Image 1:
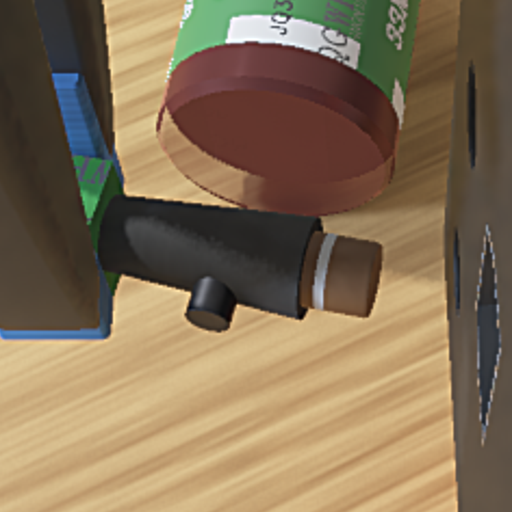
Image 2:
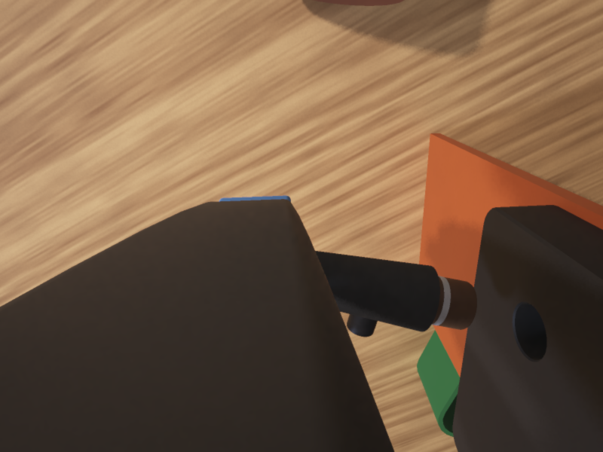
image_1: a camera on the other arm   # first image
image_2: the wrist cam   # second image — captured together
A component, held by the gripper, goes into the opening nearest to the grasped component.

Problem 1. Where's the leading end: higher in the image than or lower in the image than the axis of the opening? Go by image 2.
higher

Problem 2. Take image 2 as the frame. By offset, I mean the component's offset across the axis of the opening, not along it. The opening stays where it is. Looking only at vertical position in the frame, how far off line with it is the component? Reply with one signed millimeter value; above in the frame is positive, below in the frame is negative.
+6.0 mm

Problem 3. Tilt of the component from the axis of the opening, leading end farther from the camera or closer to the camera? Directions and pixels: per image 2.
farther

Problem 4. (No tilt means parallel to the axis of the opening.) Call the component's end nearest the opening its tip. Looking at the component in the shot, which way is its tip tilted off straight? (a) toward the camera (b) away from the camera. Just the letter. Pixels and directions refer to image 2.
b

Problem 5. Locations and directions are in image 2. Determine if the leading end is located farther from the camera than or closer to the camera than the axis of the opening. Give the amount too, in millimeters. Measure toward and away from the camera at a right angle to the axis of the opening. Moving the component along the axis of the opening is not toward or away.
4.0 mm farther

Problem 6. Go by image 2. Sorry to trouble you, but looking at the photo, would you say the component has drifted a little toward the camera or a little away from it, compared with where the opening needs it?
away

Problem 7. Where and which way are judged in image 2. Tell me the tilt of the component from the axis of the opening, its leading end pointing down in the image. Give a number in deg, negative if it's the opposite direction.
12

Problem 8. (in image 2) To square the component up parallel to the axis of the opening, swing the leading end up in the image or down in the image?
up
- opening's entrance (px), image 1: (456,270)
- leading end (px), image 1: (374,280)
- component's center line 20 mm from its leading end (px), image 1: (239,256)
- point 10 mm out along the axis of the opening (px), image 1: (383,272)
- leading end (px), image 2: (464,305)
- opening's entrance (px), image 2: (528,331)
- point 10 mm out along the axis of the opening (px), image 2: (481,333)
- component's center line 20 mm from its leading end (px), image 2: (380,289)
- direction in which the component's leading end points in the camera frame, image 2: [0.98, 0.19, 0.06]
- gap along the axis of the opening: 11.3 mm
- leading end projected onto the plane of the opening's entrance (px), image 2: (513,303)
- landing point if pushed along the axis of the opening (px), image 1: (453,278)
